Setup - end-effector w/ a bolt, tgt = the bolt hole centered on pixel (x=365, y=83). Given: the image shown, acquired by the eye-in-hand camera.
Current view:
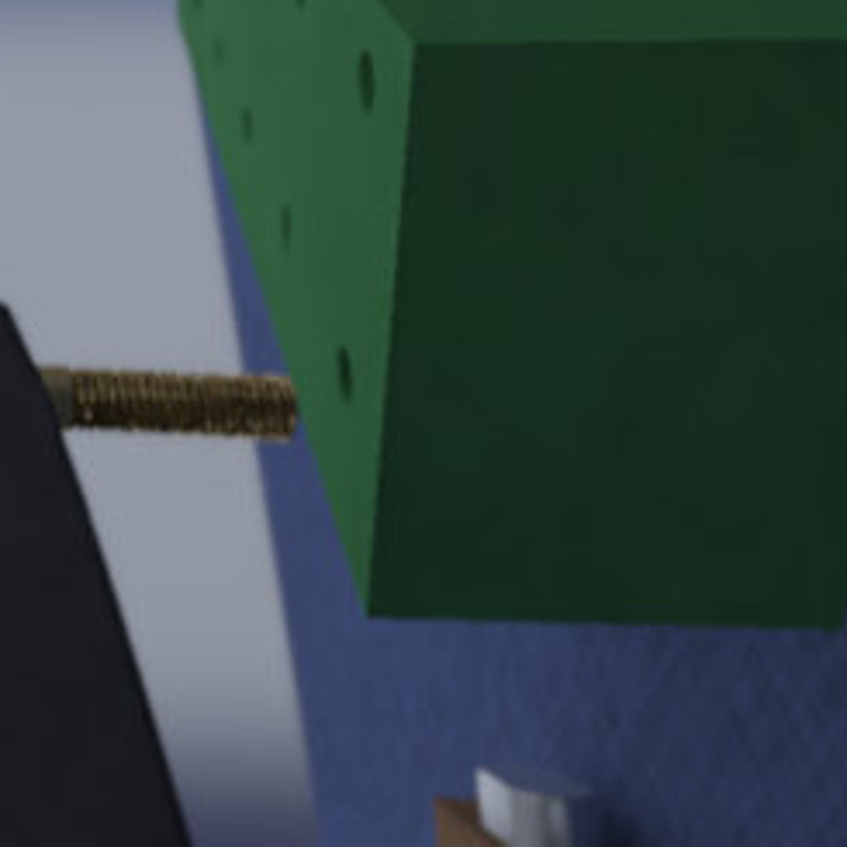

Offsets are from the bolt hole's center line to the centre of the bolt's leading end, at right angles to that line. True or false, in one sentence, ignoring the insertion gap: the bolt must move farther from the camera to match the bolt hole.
True, it must move farther from the camera.

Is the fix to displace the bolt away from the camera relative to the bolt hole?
Yes

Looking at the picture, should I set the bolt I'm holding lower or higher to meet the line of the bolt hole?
higher

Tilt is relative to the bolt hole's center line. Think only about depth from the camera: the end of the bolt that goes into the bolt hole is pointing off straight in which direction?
Away from the camera

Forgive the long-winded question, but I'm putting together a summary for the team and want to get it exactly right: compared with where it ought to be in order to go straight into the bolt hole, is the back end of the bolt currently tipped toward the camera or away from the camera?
Toward

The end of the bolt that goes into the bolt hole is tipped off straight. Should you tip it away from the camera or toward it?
toward

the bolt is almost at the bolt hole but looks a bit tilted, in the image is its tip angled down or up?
its tip is angled down.

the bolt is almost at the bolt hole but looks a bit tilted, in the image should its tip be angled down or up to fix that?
its tip should be angled up.

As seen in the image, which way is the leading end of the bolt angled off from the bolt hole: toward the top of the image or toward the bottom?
bottom
